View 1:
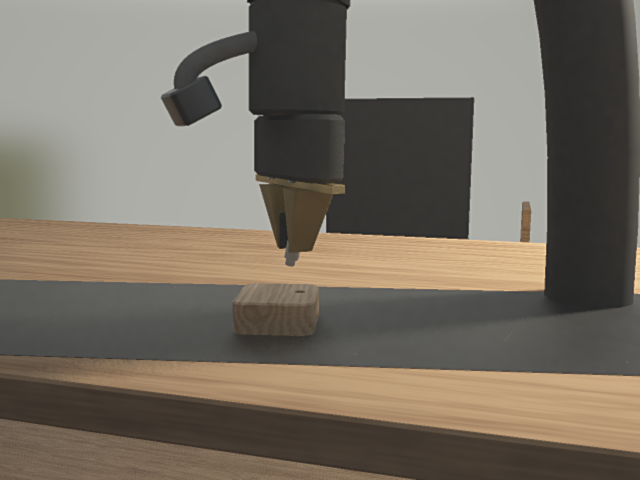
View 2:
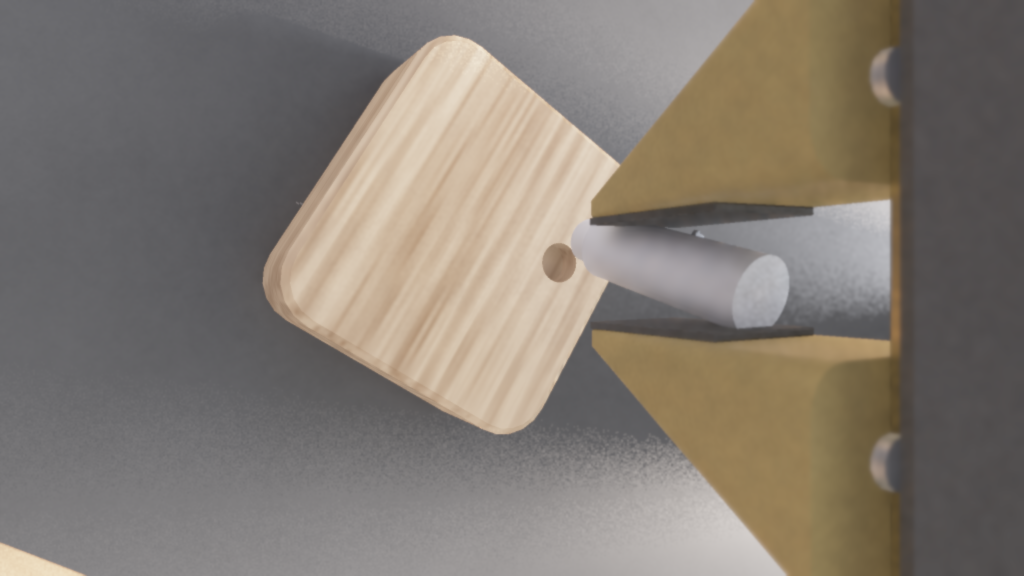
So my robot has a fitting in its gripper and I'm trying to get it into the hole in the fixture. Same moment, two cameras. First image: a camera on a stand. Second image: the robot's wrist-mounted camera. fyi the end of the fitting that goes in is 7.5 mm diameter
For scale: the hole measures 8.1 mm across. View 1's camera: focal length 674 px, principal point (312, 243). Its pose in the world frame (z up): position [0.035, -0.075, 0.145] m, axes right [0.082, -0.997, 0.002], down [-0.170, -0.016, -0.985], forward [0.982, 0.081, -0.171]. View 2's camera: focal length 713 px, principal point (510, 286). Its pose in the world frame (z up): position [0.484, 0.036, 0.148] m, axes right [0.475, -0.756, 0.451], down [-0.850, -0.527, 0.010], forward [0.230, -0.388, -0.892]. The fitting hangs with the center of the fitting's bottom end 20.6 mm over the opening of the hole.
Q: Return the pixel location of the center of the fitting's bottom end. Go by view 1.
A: (289, 264)
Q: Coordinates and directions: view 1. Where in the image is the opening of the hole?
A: (299, 291)
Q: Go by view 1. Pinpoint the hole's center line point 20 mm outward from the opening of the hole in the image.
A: (299, 265)
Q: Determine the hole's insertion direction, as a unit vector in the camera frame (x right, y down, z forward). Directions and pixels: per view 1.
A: [0.00, 0.99, 0.17]
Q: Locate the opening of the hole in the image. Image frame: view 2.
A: (559, 262)
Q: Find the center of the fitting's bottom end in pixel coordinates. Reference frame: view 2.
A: (586, 239)
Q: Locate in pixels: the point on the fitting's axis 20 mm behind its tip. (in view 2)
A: (669, 266)
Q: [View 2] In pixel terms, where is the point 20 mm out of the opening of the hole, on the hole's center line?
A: (616, 260)
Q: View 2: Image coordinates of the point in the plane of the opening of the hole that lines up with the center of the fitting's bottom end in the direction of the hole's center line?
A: (530, 244)
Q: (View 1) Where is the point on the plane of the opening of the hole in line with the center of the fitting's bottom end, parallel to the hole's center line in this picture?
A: (289, 291)
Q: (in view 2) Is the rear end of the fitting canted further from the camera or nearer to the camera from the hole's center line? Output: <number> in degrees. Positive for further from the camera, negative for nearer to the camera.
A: 6
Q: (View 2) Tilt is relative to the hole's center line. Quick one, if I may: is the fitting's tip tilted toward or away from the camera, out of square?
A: Toward
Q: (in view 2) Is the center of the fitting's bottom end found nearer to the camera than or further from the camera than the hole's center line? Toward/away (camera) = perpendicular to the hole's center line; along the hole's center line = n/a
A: Nearer
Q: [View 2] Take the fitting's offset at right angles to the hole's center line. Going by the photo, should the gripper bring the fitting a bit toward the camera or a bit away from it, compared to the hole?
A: A bit away from the camera, 6.5 mm.
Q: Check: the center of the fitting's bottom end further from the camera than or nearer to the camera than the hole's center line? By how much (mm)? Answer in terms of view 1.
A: Further, 0.3 mm
